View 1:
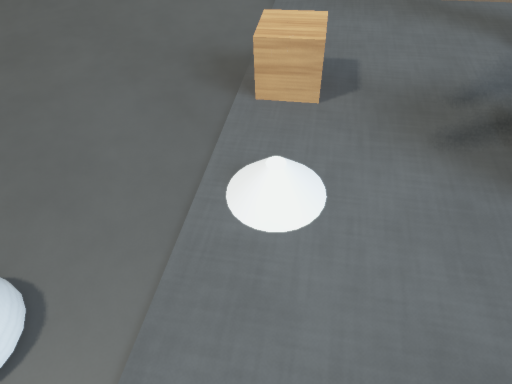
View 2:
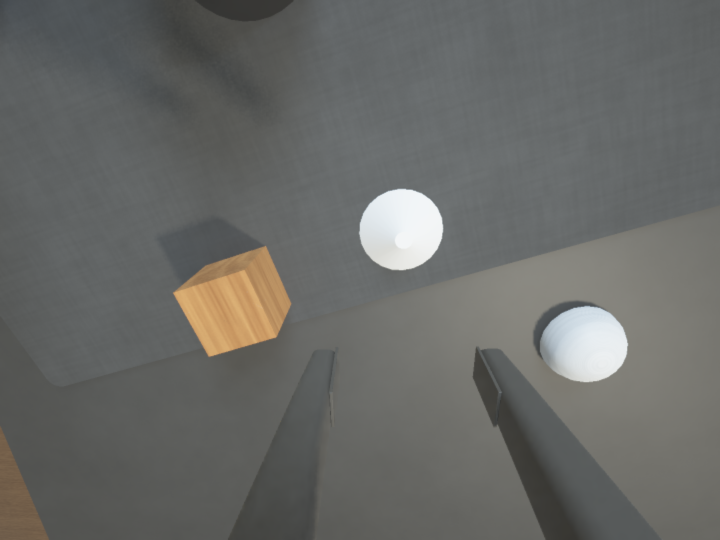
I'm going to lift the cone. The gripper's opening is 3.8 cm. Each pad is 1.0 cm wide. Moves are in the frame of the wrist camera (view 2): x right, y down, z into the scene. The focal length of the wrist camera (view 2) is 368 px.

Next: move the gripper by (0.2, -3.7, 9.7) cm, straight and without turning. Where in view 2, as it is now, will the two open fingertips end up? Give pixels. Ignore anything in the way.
(353, 250) and (423, 249)

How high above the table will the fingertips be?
4.5 cm

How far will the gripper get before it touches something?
All the way
